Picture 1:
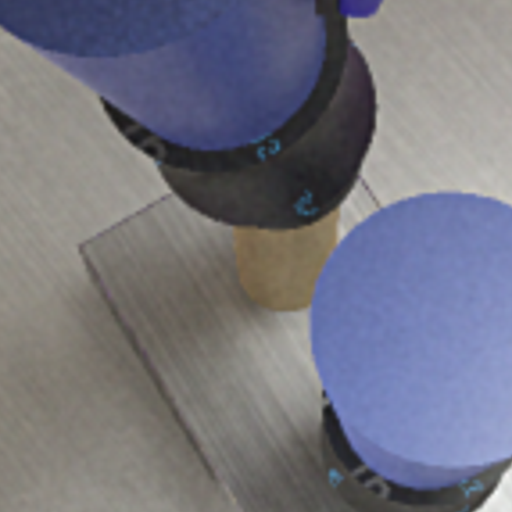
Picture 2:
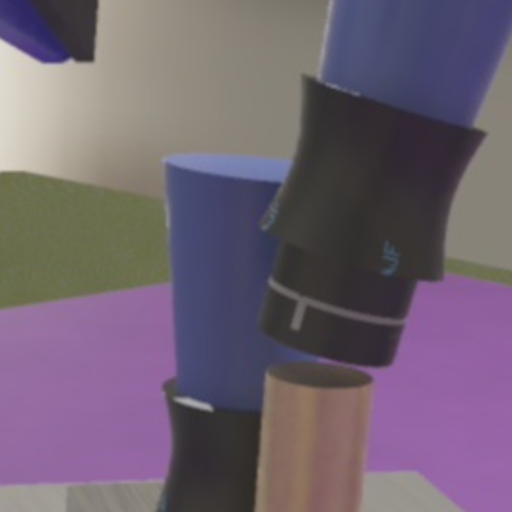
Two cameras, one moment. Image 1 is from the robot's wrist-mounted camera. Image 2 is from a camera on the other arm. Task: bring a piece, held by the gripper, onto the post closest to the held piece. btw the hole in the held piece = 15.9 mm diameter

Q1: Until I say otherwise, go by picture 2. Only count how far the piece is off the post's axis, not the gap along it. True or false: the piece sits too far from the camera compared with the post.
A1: True

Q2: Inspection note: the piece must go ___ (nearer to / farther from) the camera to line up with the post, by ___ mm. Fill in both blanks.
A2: Nearer to, 2.1 mm

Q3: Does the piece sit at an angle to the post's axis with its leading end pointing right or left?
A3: Left

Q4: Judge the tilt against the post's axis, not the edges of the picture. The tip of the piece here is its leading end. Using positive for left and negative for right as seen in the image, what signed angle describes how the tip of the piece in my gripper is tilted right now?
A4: 11°

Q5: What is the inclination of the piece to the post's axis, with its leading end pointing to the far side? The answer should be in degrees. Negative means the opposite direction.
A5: -1

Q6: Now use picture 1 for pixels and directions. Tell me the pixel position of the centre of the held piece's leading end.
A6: [283, 151]

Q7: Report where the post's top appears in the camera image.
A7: [283, 148]

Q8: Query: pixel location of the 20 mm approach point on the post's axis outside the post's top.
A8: [282, 83]

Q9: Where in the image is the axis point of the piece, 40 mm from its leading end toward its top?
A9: [209, 31]

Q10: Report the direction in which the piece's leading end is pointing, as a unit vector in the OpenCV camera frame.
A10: [0.18, 0.17, 0.97]

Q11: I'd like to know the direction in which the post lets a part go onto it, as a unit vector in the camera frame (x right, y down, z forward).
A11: [0.00, 0.23, 0.97]

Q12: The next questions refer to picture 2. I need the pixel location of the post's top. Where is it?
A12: [320, 374]

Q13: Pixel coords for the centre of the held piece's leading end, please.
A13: [325, 344]

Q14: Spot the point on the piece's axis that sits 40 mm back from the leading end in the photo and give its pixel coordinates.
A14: [403, 77]

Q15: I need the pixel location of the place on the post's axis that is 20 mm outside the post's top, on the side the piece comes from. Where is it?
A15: [332, 238]

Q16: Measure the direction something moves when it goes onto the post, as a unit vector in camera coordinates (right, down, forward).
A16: [-0.12, 0.96, 0.24]

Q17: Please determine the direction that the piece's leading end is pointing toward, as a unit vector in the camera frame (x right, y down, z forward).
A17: [-0.30, 0.93, 0.18]

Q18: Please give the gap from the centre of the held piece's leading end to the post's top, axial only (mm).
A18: 4.0 mm

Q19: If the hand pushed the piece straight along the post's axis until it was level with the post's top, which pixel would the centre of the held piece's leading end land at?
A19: [323, 371]

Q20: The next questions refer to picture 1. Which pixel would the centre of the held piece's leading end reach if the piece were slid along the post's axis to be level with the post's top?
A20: [284, 163]

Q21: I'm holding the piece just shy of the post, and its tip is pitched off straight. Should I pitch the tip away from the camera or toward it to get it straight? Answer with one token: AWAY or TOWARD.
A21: TOWARD

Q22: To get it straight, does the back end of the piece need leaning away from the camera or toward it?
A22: Away from the camera
